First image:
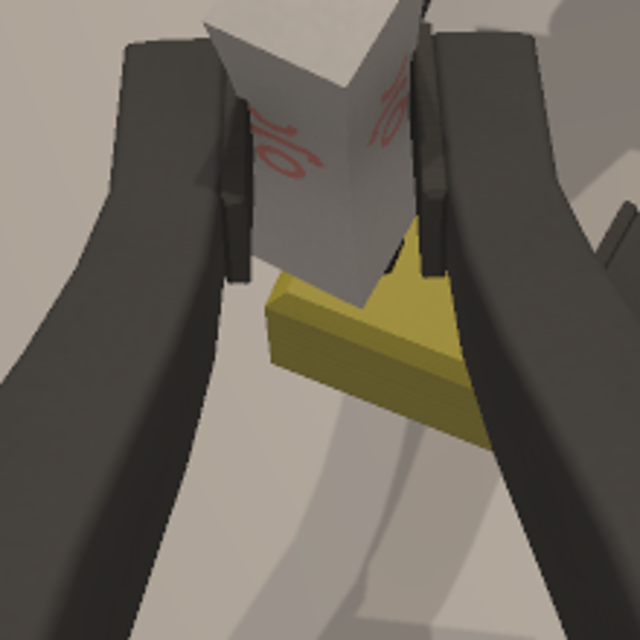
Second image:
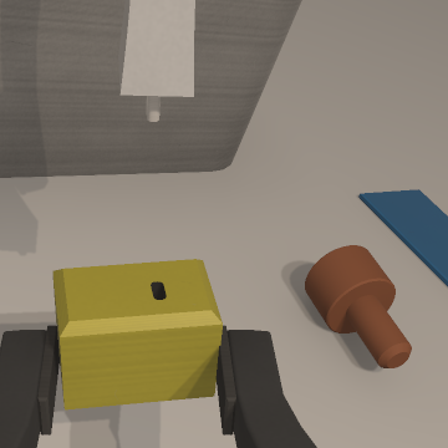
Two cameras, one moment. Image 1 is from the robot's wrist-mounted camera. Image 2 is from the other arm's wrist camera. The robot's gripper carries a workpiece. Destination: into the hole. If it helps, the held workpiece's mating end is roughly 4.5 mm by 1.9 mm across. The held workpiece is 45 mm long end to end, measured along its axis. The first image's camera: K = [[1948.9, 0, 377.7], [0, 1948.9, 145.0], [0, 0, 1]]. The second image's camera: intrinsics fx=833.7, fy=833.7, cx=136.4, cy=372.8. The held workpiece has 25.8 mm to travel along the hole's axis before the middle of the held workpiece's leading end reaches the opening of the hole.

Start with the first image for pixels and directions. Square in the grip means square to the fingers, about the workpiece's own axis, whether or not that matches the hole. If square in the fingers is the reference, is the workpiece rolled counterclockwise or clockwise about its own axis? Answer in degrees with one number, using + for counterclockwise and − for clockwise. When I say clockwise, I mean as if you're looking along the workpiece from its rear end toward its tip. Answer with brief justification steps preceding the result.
Across its tip, its midline runs from x=335, y=243 to x=354, y=253
Square in the fingers, that would run from x=333, y=249 to x=356, y=248
So it's rolled about 30° clockwise
Answer: -30
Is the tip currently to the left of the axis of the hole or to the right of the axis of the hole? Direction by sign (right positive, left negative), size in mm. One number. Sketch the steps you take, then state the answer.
Tip at x=345, y=248, hole at x=388, y=253
Gap along the axis ≈ 25.8 mm
Pushed straight in, it lands at x=346, y=349
Its miss has a component of 40.6 px left
Scale that way ≈ 10.09 px/mm
Offset = 40.6 / 10.09 = 4.0 mm
Answer: -4.0
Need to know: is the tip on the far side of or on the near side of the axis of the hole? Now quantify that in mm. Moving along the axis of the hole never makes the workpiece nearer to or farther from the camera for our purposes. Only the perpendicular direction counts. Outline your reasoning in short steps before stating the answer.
The first image: tip at x=345, y=248, hole at x=388, y=253
The second image: tip at x=152, y=115, hole at x=158, y=290
Let g be the gap along the axis, d the offset away from the first image's camera, and s the offset to the right in the first image
s ≈ -4.0 mm
In the first image it looks 0.3 mm out along the axis: 0.38 g + 0.92 d + 0.02 s = 0.3
In the second image it looks 26.8 mm out along the axis: 0.77 g - 0.54 d - 0.34 s = 26.8
Solving: g = 25.8 mm, d = -10.3 mm
Answer: Near side, 10.3 mm
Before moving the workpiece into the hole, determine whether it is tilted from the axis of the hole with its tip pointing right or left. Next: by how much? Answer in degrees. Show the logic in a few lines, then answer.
Tip at x=345, y=248
30 mm back along its center line: x=330, y=85
If it were straight, that would be at x=342, y=89
The difference has a component of 12.1 px left
At about 13.86 px/mm, that's 12.1 / 13.86 = 0.9 mm
Its rear end leans asin(0.9 / 30) = 2° that way, so its tip points right
Answer: Right, 2°
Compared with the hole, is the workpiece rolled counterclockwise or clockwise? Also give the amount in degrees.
Clockwise, 6°
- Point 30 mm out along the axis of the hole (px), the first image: x=393, y=120
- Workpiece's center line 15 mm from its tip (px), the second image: x=158, y=16
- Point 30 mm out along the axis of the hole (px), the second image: x=165, y=125
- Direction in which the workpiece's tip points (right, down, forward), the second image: [-0.04, 0.71, 0.70]
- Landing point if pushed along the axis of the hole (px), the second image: x=148, y=251
